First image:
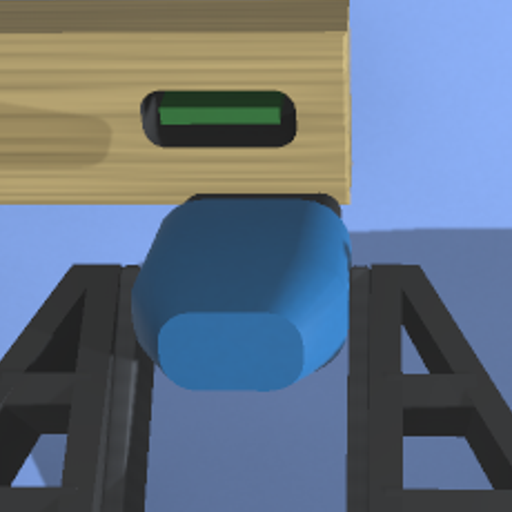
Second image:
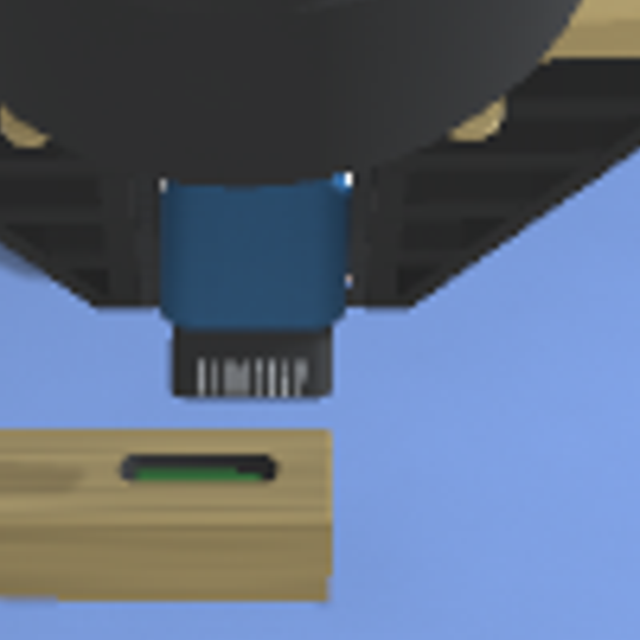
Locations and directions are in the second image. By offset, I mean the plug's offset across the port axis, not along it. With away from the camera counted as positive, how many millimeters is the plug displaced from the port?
-5.3 mm

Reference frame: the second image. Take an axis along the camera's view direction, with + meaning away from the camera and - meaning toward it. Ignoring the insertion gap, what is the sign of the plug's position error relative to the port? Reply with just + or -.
-

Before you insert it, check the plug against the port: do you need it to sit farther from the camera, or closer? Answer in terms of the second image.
Farther

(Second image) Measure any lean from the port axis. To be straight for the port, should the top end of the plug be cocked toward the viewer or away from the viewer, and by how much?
Toward the viewer, 9°

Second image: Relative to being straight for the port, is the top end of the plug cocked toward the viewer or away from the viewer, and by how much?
Away from the viewer, 9°

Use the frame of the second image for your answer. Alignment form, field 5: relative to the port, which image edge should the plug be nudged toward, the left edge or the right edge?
Left edge

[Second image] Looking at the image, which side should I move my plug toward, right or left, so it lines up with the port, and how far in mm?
Left, 5.1 mm

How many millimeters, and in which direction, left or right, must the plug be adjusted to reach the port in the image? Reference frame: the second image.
5.1 mm, left
